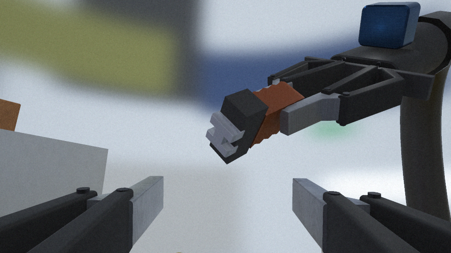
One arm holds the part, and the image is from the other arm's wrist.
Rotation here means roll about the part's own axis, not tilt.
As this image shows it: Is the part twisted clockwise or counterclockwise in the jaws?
clockwise
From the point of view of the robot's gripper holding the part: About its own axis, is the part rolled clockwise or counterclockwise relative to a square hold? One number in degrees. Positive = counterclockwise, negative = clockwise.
+26
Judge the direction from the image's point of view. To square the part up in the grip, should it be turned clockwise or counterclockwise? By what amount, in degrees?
26 degrees counterclockwise
